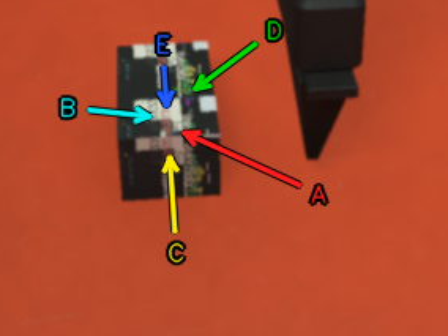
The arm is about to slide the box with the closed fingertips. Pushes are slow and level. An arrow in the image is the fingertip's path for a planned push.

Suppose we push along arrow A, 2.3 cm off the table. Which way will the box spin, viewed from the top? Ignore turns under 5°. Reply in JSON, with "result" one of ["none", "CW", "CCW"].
{"result": "CW"}
